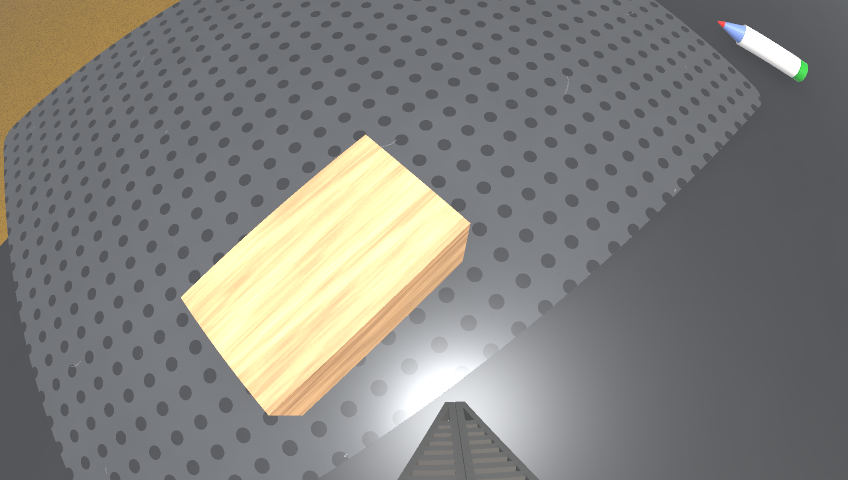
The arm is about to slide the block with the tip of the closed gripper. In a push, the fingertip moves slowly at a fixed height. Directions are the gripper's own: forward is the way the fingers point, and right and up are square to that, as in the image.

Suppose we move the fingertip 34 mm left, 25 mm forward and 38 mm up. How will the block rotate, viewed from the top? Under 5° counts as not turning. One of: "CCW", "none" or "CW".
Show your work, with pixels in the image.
The push goes from [454, 406] to [369, 298].
In the image, it goes mostly up.
The center of mass is at [330, 279]. Projected to the push's height, it's at [333, 284].
The push's line passes right of the center of mass.
Pushing up, right of the center of mass, turns it counterclockwise.
Answer: CCW

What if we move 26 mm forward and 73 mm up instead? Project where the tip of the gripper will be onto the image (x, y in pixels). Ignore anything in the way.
[450, 212]
